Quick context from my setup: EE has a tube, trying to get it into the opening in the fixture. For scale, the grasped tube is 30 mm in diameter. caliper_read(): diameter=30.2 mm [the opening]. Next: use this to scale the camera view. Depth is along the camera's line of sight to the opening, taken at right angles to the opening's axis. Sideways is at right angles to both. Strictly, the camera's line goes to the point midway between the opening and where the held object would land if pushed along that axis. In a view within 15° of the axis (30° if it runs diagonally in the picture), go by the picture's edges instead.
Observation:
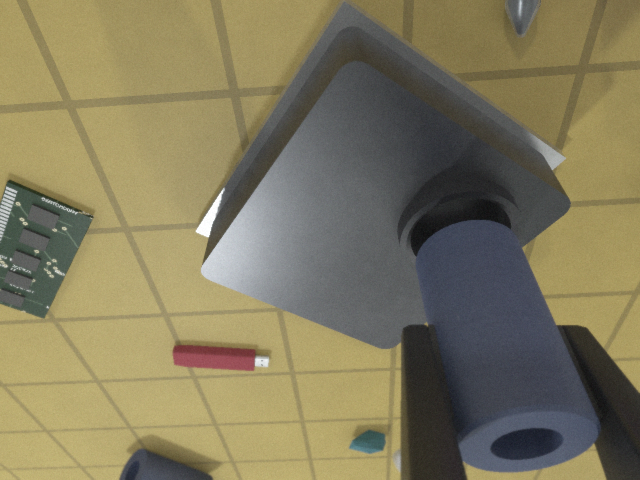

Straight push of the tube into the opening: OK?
Yes. It's lined up and straight, so slide it straight in.
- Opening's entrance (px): (461, 240)
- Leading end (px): (467, 258)
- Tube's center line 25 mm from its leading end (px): (489, 328)
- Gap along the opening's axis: 7.9 mm
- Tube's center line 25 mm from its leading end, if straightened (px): (488, 328)
